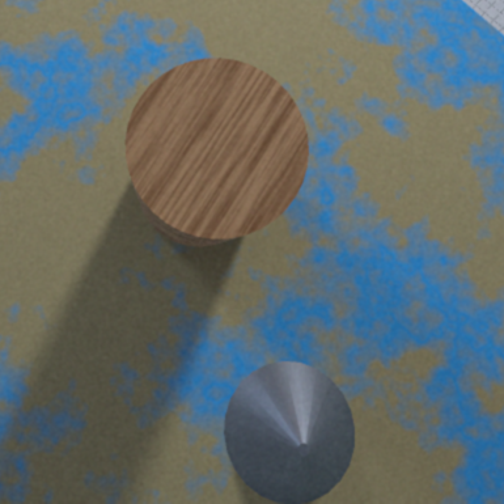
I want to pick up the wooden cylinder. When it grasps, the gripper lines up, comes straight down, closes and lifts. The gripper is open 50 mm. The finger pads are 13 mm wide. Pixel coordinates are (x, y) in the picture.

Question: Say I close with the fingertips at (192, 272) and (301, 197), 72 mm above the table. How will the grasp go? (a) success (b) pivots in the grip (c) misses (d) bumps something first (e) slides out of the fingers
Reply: d
